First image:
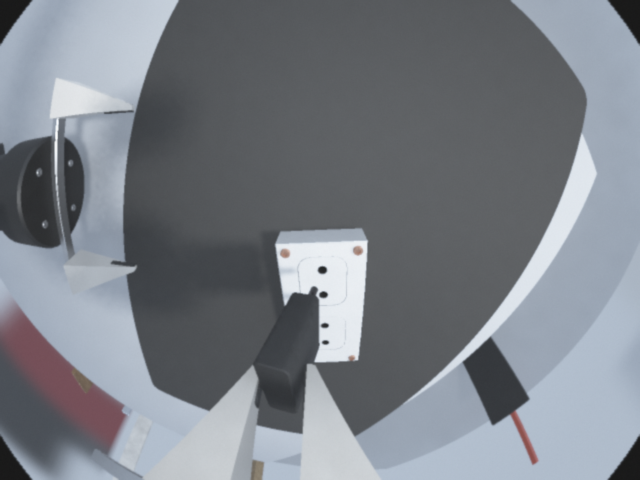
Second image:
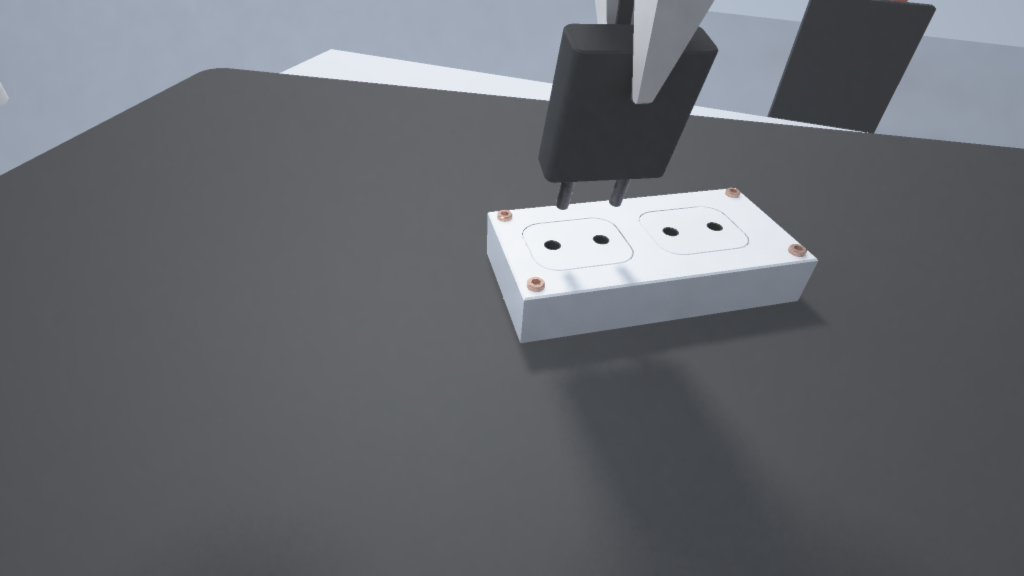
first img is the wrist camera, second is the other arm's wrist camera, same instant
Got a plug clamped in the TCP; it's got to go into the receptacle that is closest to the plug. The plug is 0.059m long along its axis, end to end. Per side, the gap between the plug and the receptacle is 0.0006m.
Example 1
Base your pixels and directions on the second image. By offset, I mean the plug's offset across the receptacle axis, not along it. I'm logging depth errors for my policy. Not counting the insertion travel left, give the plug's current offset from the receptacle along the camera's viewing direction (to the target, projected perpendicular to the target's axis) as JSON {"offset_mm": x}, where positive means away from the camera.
{"offset_mm": -4.3}
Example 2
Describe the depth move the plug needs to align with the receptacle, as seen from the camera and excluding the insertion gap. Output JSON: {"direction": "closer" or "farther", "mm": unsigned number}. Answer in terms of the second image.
{"direction": "farther", "mm": 4.3}
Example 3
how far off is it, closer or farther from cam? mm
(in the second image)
closer, 4.3 mm
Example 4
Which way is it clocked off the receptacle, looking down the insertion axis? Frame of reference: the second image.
Clockwise
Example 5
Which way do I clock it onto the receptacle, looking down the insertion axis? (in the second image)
Counterclockwise
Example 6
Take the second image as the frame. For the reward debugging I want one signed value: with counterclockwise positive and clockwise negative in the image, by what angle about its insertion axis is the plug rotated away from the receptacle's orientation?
-2°
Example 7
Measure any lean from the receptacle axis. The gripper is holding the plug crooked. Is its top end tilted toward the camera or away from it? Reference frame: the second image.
toward
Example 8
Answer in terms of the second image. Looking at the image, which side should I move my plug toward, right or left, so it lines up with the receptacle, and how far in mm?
Left, 2.0 mm
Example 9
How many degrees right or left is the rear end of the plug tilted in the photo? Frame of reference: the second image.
6° right.
